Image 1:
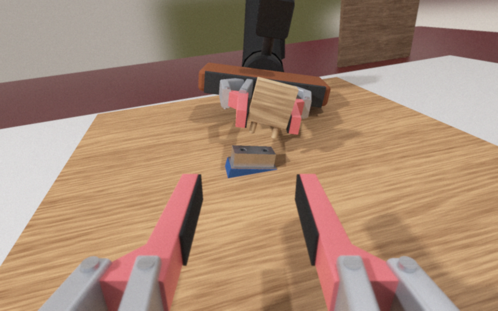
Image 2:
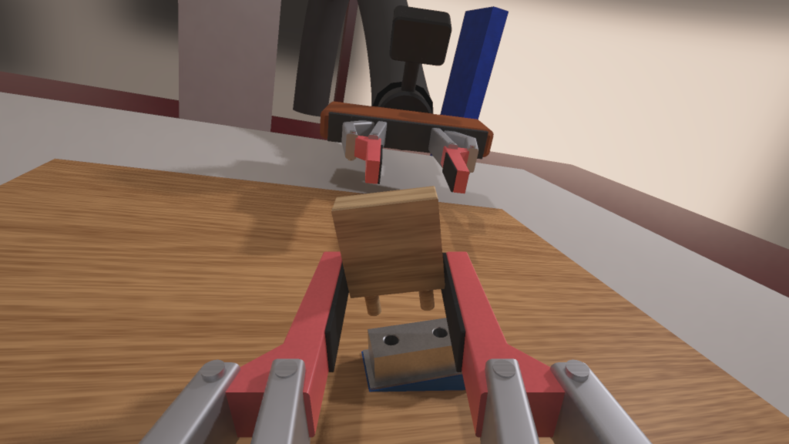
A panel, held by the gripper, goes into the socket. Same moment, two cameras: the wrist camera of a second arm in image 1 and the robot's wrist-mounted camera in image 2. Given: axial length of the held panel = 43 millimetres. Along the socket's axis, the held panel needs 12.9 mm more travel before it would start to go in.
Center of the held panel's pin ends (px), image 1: (262, 135)
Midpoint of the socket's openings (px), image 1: (253, 149)
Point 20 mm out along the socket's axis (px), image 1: (257, 127)
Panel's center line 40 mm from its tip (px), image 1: (276, 86)
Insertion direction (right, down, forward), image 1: [-0.12, 0.89, 0.44]
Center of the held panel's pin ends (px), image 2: (401, 310)
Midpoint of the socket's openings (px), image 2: (416, 335)
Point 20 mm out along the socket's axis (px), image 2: (417, 290)
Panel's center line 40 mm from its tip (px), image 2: (385, 206)
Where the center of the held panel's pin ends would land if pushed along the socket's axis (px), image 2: (401, 339)
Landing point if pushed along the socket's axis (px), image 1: (260, 149)
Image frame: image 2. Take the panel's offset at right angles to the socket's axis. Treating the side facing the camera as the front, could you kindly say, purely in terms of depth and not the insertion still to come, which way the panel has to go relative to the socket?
Toward the back
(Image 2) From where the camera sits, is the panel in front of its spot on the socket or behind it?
in front
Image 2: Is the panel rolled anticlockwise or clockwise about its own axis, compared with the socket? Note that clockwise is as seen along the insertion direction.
Clockwise
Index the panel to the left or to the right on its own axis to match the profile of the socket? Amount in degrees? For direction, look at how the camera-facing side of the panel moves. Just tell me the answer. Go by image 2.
Right, 12 degrees
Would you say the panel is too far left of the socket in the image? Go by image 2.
Yes
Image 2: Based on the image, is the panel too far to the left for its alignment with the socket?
Yes
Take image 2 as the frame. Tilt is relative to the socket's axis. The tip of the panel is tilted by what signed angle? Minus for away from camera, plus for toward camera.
-2°
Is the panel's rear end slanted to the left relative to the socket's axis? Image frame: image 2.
Yes
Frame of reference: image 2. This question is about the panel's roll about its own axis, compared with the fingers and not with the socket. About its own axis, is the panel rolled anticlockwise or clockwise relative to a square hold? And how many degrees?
0 degrees
